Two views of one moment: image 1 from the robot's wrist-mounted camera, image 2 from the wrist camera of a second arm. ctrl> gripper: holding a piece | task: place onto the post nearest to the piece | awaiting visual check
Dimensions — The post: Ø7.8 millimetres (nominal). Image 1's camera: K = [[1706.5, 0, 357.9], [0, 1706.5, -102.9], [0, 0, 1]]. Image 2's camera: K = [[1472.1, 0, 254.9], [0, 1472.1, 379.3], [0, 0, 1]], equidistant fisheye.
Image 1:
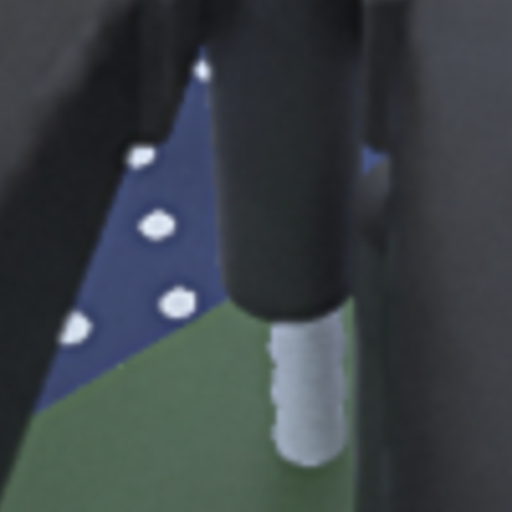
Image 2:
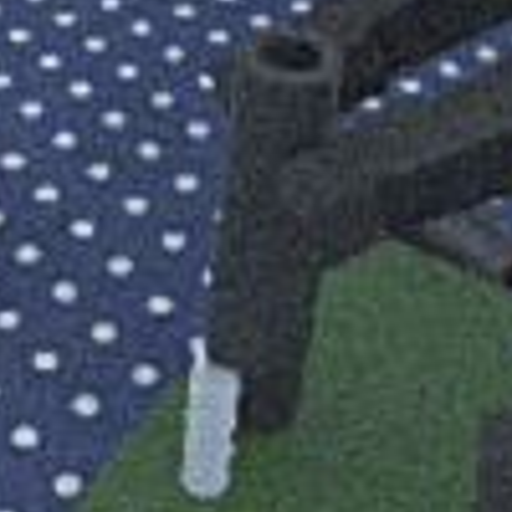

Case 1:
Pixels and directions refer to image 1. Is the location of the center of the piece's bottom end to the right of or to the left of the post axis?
left
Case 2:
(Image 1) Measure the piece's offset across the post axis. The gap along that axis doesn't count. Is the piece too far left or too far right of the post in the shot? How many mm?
Left, 1.4 mm
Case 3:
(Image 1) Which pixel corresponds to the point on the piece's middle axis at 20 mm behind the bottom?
[287, 119]
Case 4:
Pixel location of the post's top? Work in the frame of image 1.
[305, 255]
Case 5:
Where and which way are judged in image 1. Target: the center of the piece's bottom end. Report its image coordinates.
[290, 268]
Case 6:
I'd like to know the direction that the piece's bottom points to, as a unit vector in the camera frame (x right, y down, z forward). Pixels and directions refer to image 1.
[-0.01, 0.78, 0.63]
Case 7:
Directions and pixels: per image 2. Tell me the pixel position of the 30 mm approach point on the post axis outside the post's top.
[233, 204]
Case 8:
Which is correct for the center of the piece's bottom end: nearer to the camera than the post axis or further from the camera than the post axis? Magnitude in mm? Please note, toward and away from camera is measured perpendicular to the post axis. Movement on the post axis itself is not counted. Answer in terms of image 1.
4.0 mm nearer
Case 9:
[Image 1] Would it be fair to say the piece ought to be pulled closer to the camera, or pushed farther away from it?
pushed
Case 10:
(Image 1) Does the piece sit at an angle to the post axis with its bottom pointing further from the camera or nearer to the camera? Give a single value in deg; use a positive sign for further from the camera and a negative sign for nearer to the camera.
1.5
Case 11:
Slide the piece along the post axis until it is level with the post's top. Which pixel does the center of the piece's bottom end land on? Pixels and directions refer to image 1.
[291, 288]
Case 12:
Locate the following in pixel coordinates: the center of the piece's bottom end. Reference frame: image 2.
[247, 343]
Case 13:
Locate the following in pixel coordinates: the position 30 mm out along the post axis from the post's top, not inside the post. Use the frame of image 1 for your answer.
[297, 22]
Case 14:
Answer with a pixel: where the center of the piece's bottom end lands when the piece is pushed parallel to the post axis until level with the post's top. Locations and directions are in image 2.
[245, 356]
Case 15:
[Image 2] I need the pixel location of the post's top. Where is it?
[217, 357]
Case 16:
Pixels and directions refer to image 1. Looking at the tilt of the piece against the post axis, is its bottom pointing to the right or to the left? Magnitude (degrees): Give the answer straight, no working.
0.6° left
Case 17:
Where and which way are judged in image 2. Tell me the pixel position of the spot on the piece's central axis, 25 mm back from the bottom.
[266, 213]
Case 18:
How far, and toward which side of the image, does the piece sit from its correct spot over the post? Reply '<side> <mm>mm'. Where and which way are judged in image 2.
right 4.2mm
